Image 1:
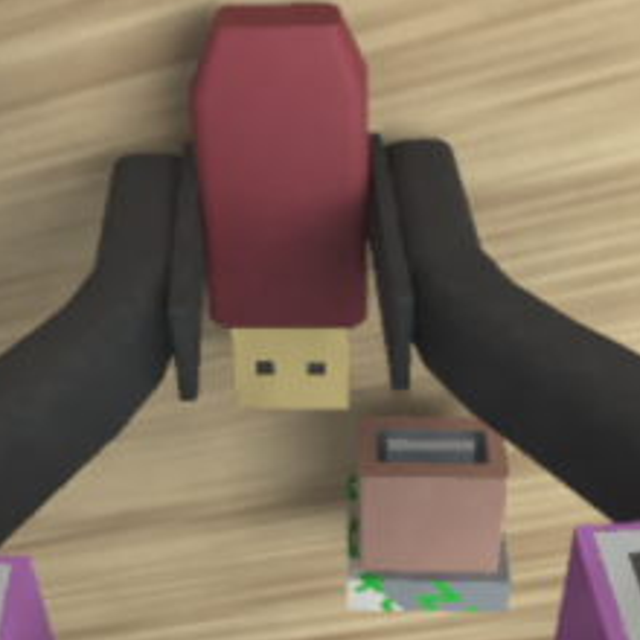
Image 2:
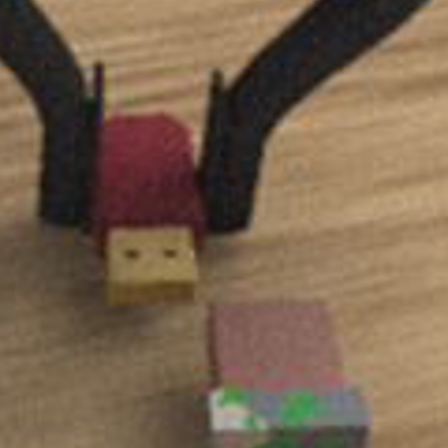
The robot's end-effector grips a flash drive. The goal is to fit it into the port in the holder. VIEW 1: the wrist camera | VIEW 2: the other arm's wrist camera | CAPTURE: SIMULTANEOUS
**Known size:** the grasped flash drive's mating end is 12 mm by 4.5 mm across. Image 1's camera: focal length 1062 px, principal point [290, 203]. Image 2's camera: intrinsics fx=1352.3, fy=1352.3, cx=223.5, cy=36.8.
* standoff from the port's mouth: 7.0 mm
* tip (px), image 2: [153, 292]
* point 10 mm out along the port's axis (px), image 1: [435, 382]
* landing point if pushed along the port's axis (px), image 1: [295, 440]
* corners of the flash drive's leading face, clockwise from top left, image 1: [240, 381], [349, 382], [349, 410], [236, 409]

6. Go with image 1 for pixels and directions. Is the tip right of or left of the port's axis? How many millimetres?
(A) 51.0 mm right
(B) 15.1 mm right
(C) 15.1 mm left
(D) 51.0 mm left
C

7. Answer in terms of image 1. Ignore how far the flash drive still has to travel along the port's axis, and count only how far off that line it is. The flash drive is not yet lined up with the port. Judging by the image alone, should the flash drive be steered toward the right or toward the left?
Toward the right

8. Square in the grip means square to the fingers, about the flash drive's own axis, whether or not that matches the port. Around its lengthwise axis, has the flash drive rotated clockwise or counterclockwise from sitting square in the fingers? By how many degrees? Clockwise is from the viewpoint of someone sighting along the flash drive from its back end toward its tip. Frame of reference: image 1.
clockwise, 5 deg
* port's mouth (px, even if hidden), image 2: [267, 323]

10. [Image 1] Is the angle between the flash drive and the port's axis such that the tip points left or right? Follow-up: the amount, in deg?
0 deg
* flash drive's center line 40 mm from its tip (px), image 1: [278, 50]

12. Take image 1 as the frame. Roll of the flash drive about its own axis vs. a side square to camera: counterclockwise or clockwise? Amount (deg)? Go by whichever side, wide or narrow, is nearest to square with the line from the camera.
clockwise, 5 deg
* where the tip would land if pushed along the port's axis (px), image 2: [155, 329]

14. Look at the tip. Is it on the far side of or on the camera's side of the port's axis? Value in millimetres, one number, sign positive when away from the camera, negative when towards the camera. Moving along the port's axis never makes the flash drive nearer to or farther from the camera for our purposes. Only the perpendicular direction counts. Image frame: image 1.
0.6
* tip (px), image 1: [293, 395]

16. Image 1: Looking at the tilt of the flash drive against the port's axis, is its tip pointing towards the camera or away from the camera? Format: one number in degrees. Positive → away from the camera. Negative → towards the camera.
-5

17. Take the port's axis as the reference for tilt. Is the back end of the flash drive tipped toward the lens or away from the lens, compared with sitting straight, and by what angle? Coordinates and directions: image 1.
Away from the lens, 5°
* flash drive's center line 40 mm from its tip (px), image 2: [141, 138]
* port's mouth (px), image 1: [431, 446]

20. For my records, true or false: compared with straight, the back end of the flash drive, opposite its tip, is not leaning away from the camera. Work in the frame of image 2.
False

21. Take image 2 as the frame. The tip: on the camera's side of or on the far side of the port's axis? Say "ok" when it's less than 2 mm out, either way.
ok
